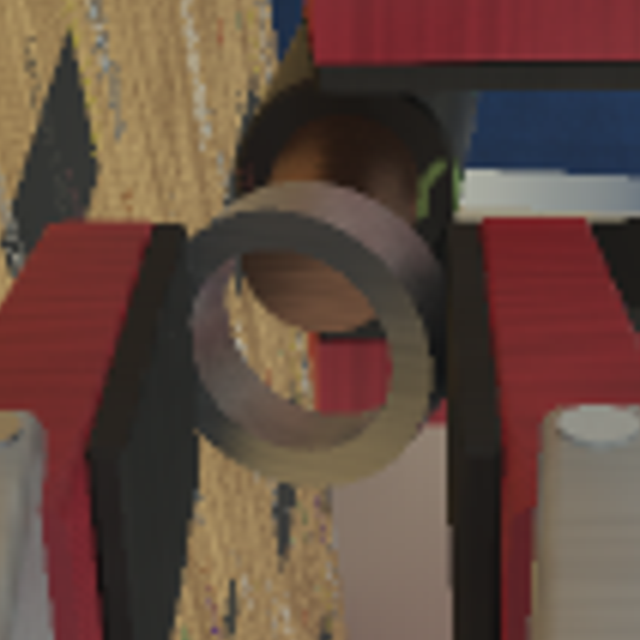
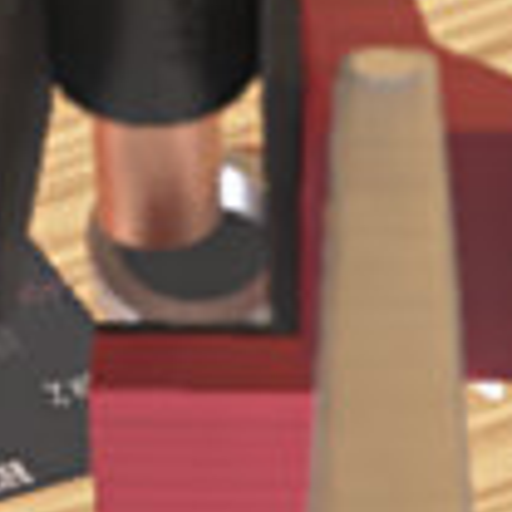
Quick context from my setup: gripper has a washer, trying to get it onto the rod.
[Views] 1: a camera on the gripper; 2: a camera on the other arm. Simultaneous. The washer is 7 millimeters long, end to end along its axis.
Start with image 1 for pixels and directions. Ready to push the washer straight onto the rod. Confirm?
Not yet. Swing the washer's back end 14.6 degrees right and 4.8 degrees toward the camera, pivoting on its leading end. Move the washer 2 mm left and 3 mm toward the camera. Then slide it straight on.
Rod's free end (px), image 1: (320,259)
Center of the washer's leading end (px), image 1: (323,318)
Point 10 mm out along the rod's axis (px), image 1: (303,310)
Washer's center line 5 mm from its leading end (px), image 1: (297,343)
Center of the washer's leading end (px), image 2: (196,232)
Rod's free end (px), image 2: (159,206)
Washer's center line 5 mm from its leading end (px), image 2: (197,257)
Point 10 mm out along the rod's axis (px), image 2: (161,277)
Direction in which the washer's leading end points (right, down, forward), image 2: [0.00, -0.65, -0.76]
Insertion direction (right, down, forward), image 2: [0.00, -0.83, -0.56]
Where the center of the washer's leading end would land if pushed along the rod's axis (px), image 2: (196,209)
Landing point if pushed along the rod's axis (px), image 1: (327,303)
